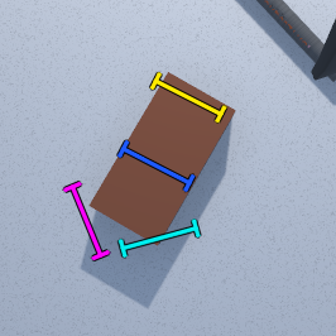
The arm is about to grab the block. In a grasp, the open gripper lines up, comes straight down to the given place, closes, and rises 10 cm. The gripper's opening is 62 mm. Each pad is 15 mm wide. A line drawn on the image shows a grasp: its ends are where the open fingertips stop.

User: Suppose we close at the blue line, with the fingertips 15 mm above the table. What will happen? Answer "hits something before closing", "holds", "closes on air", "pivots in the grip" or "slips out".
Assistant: hits something before closing
